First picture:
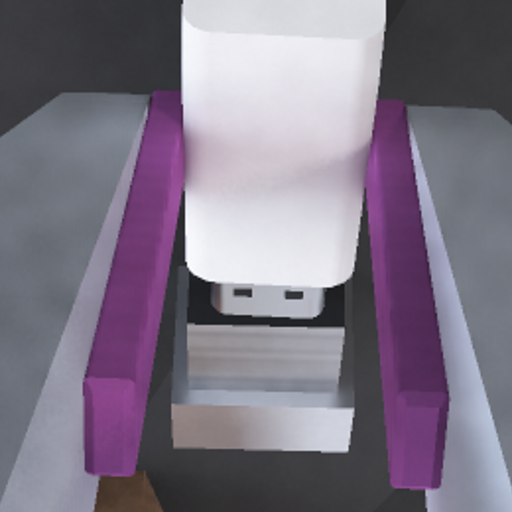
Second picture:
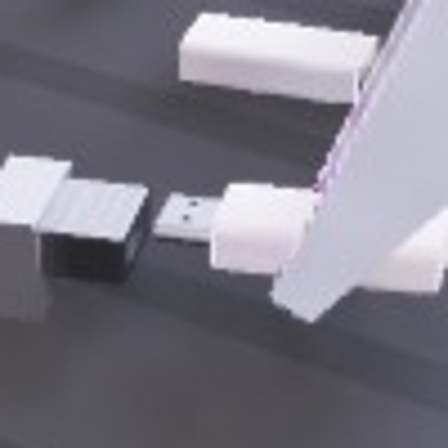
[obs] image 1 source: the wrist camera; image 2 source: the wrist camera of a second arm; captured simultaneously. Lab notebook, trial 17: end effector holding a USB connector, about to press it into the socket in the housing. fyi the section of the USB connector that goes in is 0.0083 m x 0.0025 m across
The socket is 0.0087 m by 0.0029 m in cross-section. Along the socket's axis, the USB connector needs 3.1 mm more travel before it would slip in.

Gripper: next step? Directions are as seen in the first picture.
Shift the USB connector 3.1 mm away from the camera. Then slide it straight in.

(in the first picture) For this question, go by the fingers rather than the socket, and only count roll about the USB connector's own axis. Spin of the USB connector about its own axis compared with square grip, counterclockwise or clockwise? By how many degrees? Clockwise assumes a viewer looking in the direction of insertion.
0°
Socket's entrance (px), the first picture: (266, 291)
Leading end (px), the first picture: (267, 303)
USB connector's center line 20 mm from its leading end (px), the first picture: (277, 135)
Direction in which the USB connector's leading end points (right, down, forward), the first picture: [-0.03, 0.56, 0.83]
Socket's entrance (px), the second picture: (137, 236)
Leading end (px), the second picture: (162, 217)
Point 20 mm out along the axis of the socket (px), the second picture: (304, 257)
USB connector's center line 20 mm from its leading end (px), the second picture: (332, 238)
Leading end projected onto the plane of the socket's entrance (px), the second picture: (136, 213)
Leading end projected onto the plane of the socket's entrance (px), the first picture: (266, 325)
